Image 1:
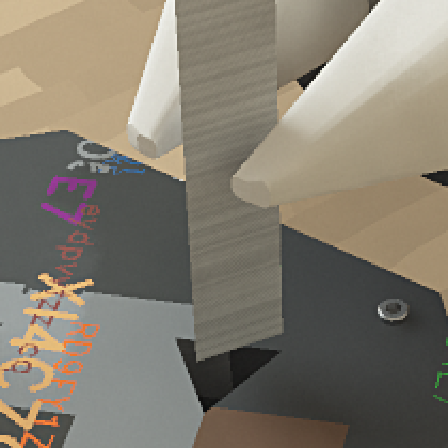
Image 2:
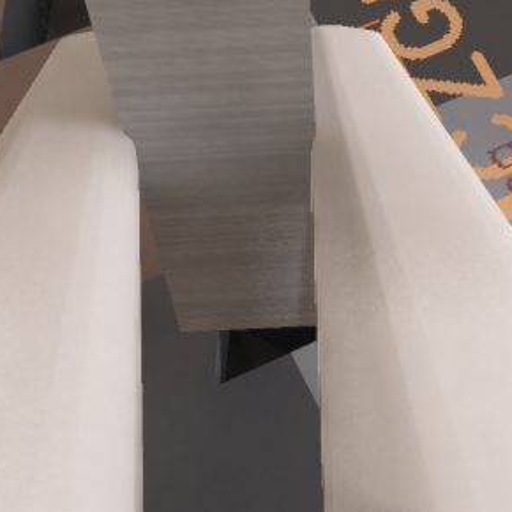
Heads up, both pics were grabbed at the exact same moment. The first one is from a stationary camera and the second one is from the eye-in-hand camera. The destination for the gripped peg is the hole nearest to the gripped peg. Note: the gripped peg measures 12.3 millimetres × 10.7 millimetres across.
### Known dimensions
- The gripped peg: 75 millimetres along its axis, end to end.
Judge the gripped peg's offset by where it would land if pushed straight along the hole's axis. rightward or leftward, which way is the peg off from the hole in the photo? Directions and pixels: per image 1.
rightward

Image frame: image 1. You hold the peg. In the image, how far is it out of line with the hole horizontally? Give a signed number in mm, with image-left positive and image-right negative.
-1.7 mm

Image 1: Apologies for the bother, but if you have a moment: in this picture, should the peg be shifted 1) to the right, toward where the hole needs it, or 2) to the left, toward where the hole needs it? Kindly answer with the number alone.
2

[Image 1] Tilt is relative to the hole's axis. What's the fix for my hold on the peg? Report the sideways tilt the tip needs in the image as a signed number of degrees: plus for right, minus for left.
2°

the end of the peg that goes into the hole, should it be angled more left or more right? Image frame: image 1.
right

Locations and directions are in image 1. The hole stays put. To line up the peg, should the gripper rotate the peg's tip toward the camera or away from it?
Rotate the tip 3° toward the camera.

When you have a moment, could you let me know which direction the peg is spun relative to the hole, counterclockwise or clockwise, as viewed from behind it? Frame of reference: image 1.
Clockwise

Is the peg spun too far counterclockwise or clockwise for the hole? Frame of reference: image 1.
Clockwise
